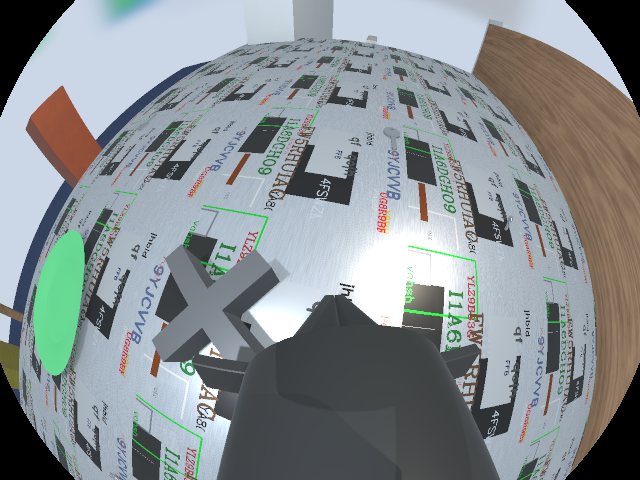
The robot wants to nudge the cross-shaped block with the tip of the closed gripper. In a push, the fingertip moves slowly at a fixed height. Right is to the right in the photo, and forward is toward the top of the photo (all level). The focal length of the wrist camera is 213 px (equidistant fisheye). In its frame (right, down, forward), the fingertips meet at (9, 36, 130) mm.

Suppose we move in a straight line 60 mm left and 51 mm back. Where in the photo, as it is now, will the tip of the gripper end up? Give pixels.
(236, 371)

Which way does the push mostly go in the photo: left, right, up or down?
left

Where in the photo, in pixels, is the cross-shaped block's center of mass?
(215, 312)

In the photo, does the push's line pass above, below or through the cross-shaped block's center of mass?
Below it

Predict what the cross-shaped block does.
It slides, and turns clockwise by about 35° (seen from above).

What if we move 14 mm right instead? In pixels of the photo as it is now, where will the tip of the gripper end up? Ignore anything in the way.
(356, 296)

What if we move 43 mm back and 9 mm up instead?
(336, 367)
